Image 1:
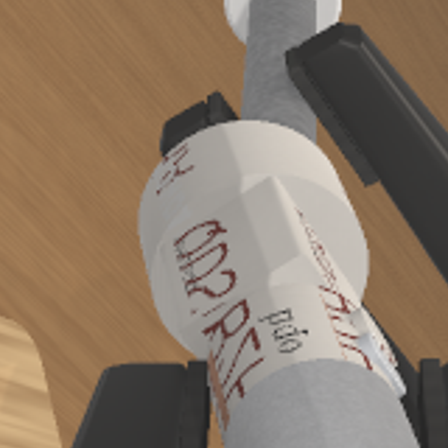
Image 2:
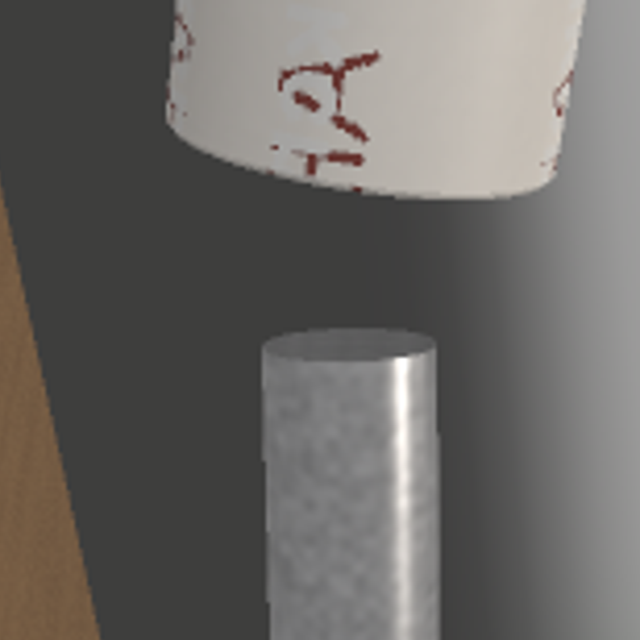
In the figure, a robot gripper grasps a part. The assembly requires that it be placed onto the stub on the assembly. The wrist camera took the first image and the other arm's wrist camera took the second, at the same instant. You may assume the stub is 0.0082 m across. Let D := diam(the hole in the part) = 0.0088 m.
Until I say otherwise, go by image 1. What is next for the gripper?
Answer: Tilt the part's tail end 10° left, pivoting on its leading end. Shift the part 3.1 mm right and 5.8 mm away from the camera. Then guide it straight on.
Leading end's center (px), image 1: (241, 216)
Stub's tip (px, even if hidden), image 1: (274, 235)
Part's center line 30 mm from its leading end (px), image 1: (300, 392)
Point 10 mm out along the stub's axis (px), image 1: (272, 286)
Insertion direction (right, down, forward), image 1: [0.03, -0.58, 0.81]
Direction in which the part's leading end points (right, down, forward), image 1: [-0.15, -0.58, 0.80]
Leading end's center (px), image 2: (360, 147)
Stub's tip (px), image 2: (349, 344)
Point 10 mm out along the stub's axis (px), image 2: (345, 120)
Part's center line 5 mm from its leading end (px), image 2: (375, 38)
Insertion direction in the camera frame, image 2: [0.02, 0.91, 0.42]
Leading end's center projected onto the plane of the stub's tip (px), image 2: (362, 318)
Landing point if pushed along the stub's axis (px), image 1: (244, 177)

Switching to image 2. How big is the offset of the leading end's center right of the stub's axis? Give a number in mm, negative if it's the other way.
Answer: 0.7
